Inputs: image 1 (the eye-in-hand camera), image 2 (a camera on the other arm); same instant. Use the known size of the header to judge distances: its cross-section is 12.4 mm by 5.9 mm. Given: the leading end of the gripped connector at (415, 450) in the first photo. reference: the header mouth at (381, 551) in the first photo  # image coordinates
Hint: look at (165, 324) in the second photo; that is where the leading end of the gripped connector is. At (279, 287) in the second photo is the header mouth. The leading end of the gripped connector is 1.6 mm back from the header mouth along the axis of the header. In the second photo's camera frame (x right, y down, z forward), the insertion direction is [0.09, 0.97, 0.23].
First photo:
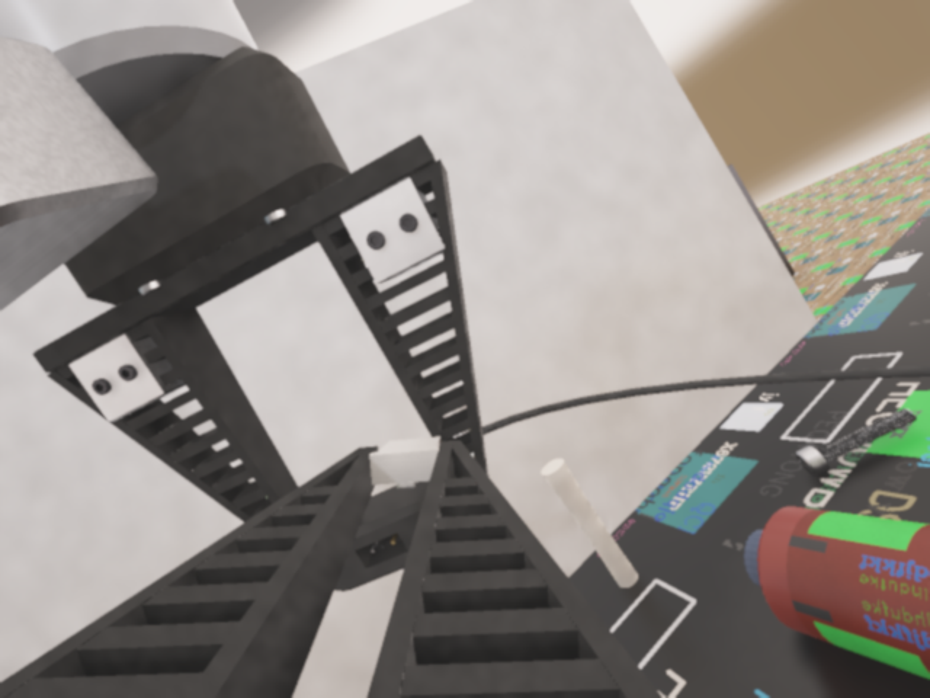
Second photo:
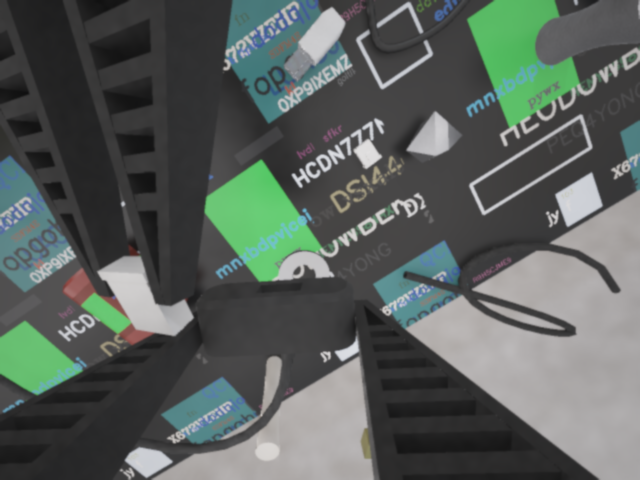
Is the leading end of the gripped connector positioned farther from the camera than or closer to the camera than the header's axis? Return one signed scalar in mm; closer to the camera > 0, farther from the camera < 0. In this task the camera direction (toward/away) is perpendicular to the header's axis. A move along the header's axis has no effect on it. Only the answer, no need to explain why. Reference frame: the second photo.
+11
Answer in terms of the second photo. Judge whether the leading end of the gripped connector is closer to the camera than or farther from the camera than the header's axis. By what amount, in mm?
closer, 11 mm
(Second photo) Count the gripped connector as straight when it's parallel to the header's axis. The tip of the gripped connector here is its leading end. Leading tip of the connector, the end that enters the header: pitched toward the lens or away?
Away
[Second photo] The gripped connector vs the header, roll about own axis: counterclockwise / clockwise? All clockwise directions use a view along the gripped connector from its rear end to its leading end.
clockwise
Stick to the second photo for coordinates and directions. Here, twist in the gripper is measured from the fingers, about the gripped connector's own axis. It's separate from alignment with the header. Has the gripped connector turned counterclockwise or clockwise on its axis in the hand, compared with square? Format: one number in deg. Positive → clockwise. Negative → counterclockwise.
0
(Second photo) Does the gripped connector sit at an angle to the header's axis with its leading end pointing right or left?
right
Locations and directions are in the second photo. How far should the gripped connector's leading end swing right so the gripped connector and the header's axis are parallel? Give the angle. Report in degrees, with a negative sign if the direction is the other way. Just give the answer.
-11
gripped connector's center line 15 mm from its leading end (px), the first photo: (405, 466)
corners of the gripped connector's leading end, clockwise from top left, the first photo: (389, 440), (440, 436), (442, 460), (391, 464)
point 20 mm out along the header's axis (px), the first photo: (359, 615)
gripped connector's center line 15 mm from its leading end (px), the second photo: (133, 266)
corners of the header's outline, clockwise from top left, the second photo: (260, 285), (302, 282), (300, 290), (255, 293)
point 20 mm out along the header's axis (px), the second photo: (271, 217)
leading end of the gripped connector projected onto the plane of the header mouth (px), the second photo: (166, 330)
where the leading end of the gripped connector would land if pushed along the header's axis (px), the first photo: (416, 447)
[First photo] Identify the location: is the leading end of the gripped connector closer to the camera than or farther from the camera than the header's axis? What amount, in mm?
closer, 30 mm
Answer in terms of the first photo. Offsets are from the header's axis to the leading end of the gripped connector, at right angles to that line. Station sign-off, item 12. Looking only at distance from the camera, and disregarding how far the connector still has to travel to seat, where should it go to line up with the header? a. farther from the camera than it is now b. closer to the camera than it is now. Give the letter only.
a
